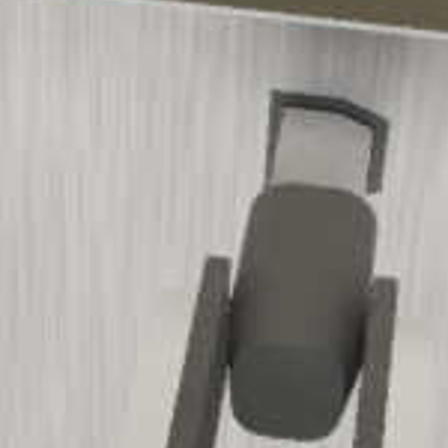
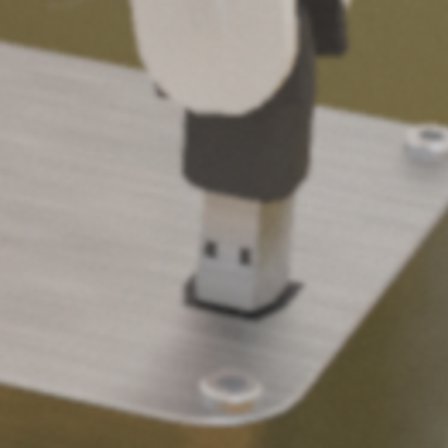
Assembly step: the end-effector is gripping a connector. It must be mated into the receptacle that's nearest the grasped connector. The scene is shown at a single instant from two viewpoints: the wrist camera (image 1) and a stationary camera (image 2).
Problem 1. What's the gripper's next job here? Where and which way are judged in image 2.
It's lined up and straight, so push it straight in.
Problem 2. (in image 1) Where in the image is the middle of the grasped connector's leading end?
(326, 150)
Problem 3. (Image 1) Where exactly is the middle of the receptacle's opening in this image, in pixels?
(326, 149)
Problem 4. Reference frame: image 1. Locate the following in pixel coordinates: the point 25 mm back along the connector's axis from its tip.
(293, 353)
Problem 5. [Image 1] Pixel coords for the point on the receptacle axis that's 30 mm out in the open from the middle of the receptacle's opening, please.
(286, 400)
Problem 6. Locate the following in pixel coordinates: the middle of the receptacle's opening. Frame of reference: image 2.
(237, 293)
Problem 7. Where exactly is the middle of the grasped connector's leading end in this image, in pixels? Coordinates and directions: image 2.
(237, 291)
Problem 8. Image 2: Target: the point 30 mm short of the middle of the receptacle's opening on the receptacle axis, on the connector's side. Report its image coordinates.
(256, 3)
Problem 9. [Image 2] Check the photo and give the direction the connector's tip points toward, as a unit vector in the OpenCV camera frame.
[-0.05, 0.91, 0.41]
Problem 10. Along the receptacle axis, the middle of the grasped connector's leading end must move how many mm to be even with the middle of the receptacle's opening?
0.1 mm
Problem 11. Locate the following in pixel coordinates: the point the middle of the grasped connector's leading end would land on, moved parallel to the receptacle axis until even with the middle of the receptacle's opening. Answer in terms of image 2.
(237, 293)
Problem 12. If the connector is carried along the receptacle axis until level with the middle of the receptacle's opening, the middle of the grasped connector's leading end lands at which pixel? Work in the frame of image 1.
(326, 149)
